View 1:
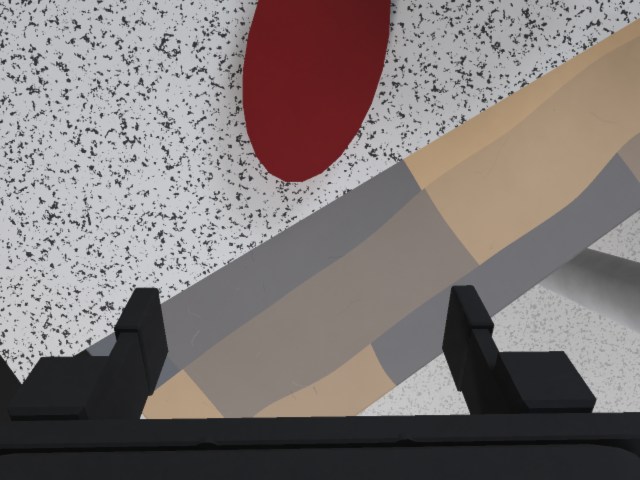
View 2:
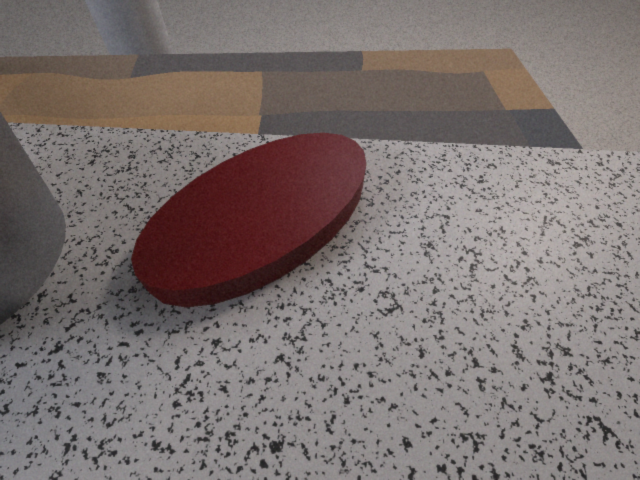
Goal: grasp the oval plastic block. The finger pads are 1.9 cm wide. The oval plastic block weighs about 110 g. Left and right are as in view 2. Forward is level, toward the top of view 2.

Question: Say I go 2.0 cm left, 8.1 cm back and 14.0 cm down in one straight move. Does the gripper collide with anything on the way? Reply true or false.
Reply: true
